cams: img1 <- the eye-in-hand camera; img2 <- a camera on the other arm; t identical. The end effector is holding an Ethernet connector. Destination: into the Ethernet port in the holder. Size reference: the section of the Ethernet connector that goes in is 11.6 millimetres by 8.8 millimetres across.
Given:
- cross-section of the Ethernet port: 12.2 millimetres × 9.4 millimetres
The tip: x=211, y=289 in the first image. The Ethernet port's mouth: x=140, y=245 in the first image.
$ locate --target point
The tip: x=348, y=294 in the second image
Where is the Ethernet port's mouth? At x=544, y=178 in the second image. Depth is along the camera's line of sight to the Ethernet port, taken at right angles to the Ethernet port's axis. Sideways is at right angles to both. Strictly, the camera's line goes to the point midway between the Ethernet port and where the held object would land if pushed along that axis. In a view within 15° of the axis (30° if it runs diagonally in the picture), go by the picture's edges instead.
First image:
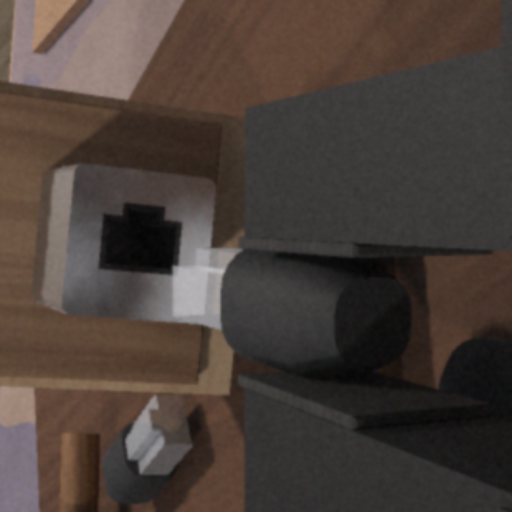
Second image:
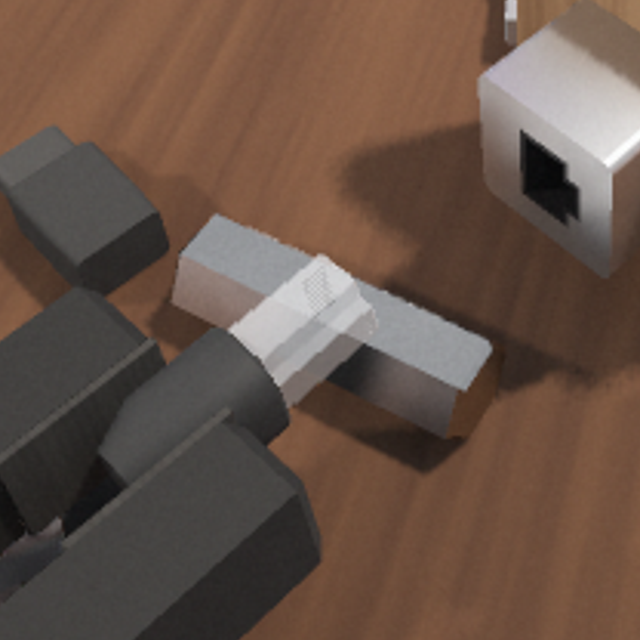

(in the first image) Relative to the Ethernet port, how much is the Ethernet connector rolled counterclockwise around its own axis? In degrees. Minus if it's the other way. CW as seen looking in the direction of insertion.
6
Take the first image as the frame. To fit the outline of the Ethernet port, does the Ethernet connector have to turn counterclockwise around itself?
No
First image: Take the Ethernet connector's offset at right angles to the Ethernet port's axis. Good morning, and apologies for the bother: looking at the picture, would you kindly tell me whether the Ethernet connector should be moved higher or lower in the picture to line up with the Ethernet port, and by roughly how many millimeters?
Higher, by 5.1 mm
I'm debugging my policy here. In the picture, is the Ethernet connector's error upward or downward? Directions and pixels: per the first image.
Downward
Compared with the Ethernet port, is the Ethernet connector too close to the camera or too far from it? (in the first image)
Too close
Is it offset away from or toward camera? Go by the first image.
Toward
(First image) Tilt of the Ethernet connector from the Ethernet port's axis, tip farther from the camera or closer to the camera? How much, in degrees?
3° closer
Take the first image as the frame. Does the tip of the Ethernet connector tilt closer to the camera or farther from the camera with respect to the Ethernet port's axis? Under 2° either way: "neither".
Closer
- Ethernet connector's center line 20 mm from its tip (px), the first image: x=295, y=306
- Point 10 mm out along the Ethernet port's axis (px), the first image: x=163, y=247
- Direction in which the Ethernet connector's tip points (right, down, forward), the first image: [-0.37, -0.04, 0.93]
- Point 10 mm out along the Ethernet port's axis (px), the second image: x=492, y=222
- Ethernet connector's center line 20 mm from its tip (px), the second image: x=221, y=402
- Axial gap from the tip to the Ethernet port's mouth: 30.7 mm
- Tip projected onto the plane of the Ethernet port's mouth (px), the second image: x=518, y=154
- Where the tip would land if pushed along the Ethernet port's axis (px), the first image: x=132, y=274
